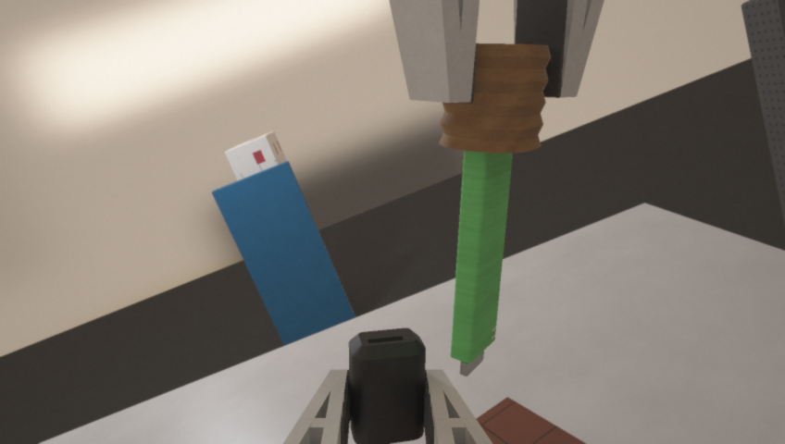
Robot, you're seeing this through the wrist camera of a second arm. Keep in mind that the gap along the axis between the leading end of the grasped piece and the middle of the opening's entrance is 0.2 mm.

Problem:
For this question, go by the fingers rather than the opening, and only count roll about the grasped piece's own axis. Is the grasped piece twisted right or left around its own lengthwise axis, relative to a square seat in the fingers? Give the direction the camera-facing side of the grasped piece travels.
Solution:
right

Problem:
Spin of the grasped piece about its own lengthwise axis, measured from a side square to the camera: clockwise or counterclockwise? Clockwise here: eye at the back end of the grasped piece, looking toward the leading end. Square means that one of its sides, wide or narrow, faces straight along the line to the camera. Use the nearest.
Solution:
clockwise

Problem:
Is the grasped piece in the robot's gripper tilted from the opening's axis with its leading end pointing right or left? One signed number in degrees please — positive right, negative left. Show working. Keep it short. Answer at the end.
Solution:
Leading end at (471, 367)
50 mm back along its center line: (489, 143)
If it were straight, that would be at (483, 142)
The difference has a component of 5.8 px right
At about 5.17 px/mm, that's 5.8 / 5.17 = 1.1 mm
Its back end leans asin(1.1 / 50) = 1° that way, so its leading end points left
So: -1

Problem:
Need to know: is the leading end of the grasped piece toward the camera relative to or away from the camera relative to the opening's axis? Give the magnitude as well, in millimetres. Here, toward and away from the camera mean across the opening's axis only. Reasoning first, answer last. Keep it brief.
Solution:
Leading end at (471, 367), opening at (385, 339)
Gap along the axis ≈ 0.2 mm
Pushed straight in, it lands at (471, 368)
Its miss has a component of 24.5 px toward the camera
Scale that way ≈ 2.15 px/mm
Offset = 24.5 / 2.15 = 11.4 mm
So: 11.4 mm toward

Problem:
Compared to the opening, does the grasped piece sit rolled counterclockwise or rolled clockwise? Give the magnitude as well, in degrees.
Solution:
44 degrees counterclockwise

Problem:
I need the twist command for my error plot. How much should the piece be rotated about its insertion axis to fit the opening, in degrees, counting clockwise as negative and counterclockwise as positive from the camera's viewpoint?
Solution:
-44°

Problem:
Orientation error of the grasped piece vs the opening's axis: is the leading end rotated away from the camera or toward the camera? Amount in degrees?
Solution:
1 degree away

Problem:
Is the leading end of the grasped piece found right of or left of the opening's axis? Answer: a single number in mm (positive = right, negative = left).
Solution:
20.2

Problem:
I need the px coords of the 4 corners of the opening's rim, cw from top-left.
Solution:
(367, 339), (402, 335), (404, 339), (368, 343)

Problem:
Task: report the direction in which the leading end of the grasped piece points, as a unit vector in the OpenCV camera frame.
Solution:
[-0.02, 0.95, 0.31]
